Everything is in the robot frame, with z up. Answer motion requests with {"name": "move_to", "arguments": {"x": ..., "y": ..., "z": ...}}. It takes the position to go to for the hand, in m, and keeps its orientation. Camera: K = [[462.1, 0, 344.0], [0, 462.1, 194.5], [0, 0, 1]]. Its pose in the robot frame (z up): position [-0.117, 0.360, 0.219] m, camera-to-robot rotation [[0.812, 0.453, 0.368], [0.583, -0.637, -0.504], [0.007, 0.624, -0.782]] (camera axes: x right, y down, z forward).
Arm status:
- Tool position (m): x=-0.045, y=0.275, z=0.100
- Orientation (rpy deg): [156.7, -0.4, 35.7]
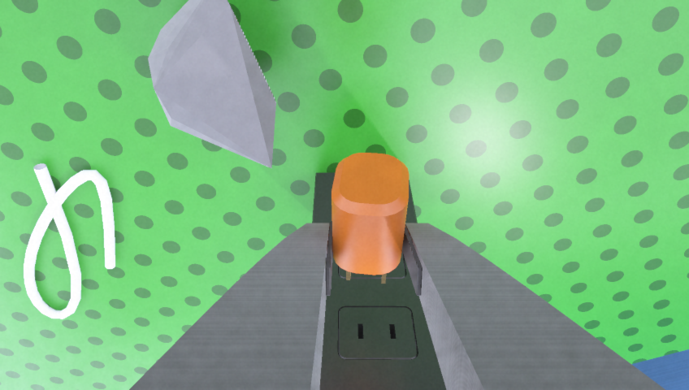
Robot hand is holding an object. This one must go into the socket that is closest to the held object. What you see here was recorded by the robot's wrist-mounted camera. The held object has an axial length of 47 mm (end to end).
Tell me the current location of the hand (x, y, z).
x=-0.045, y=0.275, z=0.100
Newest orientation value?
[156.7, -0.4, 35.7]
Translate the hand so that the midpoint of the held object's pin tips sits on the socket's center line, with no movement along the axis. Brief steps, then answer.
Now at x=-0.045, y=0.275, z=0.100
Move by x=0.004, y=0.003, z=0.004
x: -0.045 + 0.004 = -0.041
y: 0.275 + 0.003 = 0.278
z: 0.100 + 0.004 = 0.104
Final answer: {"name": "move_to", "arguments": {"x": -0.041, "y": 0.278, "z": 0.104}}
